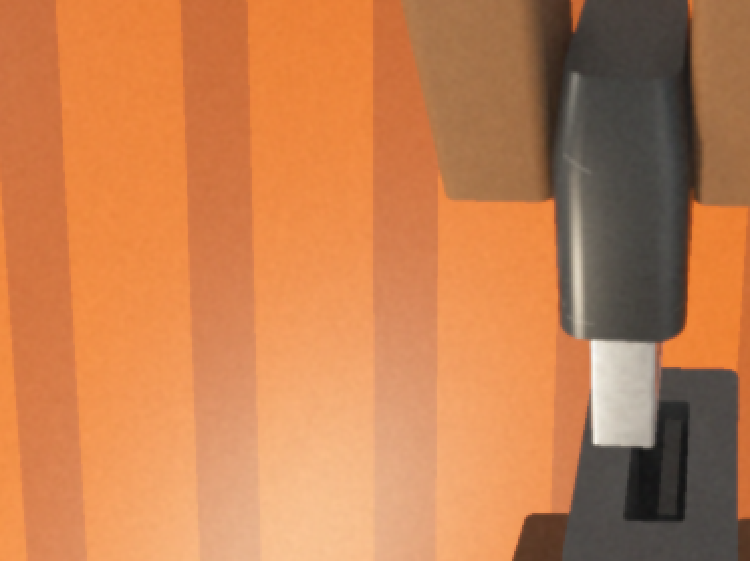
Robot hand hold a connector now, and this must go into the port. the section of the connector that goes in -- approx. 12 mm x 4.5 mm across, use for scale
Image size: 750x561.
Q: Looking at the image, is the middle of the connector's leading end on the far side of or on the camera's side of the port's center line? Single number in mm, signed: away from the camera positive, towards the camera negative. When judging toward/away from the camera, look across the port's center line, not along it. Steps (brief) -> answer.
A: Tip at (630, 387), port at (658, 457)
Gap along the axis ≈ 7.2 mm
Pushed straight in, it lands at (633, 451)
Its miss has a component of 8.0 px away from the camera
Scale that way ≈ 9.76 px/mm
Offset = 8.0 / 9.76 = 0.8 mm
Answer: +0.8
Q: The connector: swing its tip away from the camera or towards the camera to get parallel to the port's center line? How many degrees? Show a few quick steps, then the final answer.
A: Tip at (630, 387)
30 mm back along its center line: (631, 46)
If it were straight, that would be at (616, 45)
The difference has a component of 1.6 px towards the camera
At about 7.06 px/mm, that's 1.6 / 7.06 = 0.2 mm
Its tail end leans asin(0.2 / 30) = 0° that way
Answer: 0 degrees
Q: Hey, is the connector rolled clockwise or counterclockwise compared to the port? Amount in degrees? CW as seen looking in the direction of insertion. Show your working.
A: Across its tip, its midline runs from (602, 385) to (659, 388)
Matched to the port, that would run from (602, 385) to (659, 388)
So it's rolled about 0°
Answer: 0 degrees
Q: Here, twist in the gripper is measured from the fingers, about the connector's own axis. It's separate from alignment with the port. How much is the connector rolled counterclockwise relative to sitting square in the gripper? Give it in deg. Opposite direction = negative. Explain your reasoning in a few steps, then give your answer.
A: Across its tip, its midline runs from (602, 385) to (659, 388)
Square in the fingers, that would run from (602, 385) to (659, 388)
So it's rolled about 0°
Answer: 0
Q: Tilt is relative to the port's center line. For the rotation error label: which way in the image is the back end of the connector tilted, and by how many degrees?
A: Right, 2°
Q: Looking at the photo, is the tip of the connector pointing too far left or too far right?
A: It's pointing too far left.
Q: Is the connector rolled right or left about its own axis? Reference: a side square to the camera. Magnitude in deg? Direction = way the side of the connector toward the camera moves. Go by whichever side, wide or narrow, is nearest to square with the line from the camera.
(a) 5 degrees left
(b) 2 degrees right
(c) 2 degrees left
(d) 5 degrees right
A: a
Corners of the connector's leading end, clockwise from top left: (610, 332), (664, 334), (653, 449), (592, 446)
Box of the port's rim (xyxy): [622, 400, 690, 522]
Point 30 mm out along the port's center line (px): (651, 146)
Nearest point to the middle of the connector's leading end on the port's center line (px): (657, 393)
